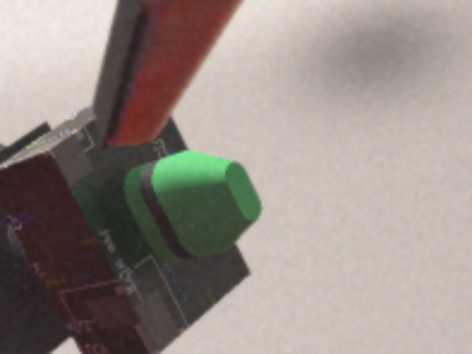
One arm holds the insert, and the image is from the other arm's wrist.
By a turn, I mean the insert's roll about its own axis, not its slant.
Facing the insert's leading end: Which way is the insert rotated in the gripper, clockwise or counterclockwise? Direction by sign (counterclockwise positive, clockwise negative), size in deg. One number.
-7
